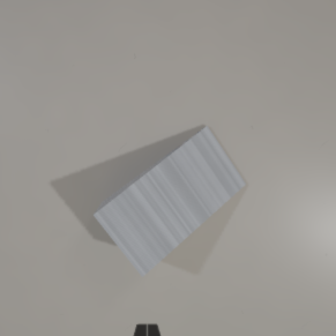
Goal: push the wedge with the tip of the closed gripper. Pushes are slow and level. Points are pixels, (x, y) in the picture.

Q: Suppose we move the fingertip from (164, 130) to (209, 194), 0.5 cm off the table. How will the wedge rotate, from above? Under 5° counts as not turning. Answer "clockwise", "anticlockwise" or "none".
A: clockwise

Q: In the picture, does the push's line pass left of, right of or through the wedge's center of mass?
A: Right of it

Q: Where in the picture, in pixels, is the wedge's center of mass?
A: (159, 207)

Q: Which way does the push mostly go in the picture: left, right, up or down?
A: down
